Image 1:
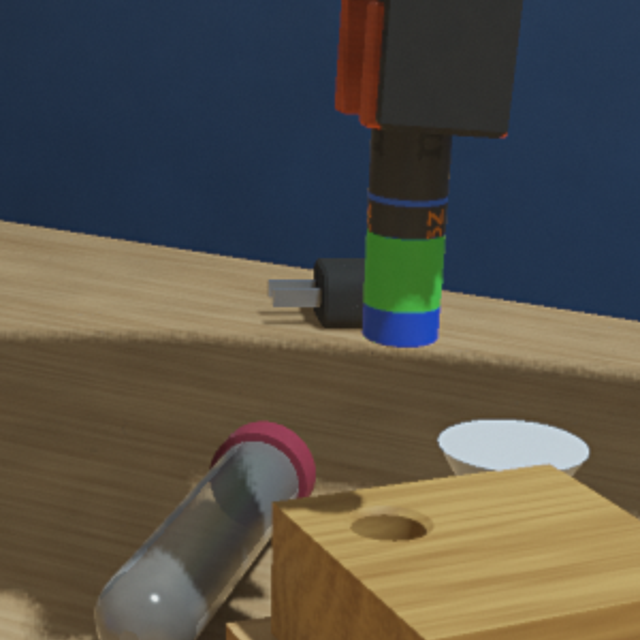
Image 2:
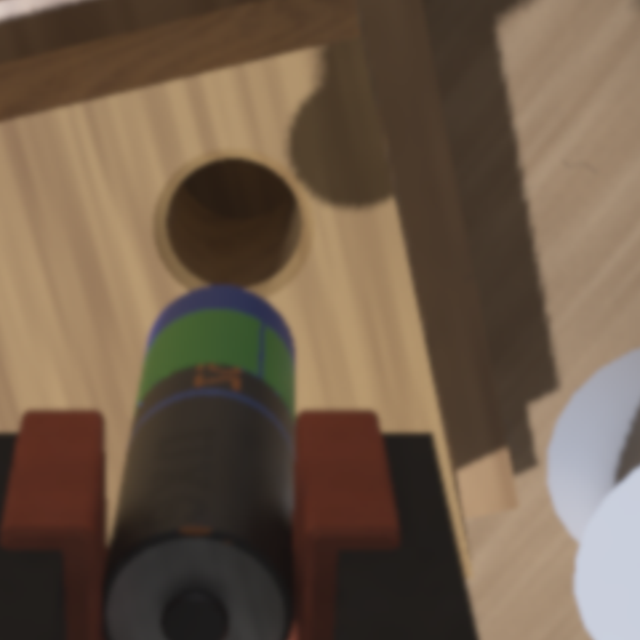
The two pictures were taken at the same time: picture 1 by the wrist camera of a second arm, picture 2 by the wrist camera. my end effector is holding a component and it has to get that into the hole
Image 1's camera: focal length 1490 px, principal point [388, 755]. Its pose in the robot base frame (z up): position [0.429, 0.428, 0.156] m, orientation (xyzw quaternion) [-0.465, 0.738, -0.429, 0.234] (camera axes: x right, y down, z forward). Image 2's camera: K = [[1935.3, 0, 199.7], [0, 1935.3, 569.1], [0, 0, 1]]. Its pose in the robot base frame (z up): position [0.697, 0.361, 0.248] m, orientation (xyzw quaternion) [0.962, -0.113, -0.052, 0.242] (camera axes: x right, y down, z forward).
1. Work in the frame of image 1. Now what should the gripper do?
It's lined up and straight, so push it straight in.

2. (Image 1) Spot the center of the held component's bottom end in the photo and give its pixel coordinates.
[400, 337]

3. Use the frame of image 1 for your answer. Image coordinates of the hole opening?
[388, 523]

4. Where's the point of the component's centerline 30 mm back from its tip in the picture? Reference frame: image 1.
[409, 168]

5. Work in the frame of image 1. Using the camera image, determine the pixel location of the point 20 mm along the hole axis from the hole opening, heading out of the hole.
[394, 426]

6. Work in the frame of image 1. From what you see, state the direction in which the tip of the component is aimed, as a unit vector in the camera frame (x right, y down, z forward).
[-0.05, 0.85, 0.52]

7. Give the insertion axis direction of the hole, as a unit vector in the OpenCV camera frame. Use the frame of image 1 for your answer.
[-0.05, 0.85, 0.52]

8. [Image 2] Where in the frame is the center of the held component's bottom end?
[221, 354]

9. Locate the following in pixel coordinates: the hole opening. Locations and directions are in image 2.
[233, 228]

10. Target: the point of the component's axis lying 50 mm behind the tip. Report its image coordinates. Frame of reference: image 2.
[195, 617]

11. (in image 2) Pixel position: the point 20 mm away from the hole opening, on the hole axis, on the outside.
[227, 290]

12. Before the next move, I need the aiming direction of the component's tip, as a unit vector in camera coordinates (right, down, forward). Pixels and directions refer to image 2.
[0.05, -0.48, 0.88]

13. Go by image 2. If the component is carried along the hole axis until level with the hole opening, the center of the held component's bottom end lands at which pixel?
[233, 228]

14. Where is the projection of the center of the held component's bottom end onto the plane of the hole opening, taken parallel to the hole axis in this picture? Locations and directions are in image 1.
[389, 523]
